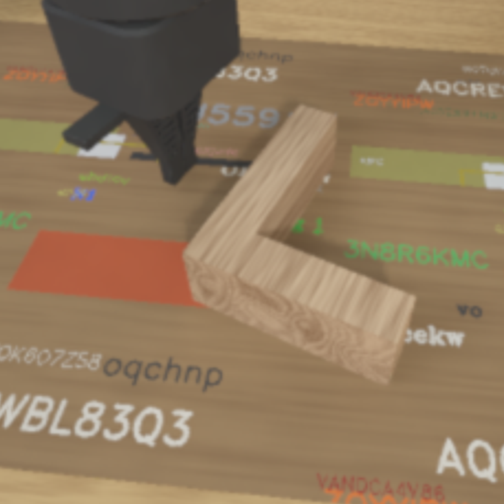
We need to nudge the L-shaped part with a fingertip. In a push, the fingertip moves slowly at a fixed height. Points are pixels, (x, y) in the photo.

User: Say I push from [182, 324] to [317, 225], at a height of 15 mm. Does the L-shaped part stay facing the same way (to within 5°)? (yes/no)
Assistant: yes
